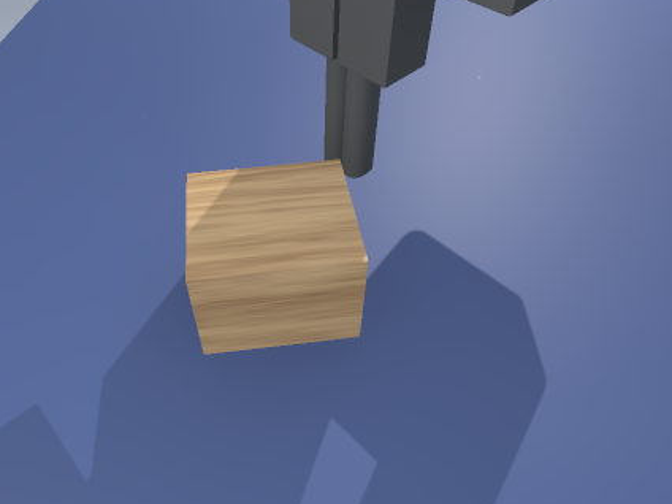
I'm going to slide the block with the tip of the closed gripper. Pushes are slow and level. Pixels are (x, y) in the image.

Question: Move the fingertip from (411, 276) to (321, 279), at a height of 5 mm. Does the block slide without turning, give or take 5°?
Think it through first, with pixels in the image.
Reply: In the image, it goes mostly left.
The center of mass is at (273, 255). Projected to the push's height, it's at (274, 280).
The push's line passes through the center of mass.
Pushing left, through the center of mass, slides it with almost no turn.
Answer: Yes
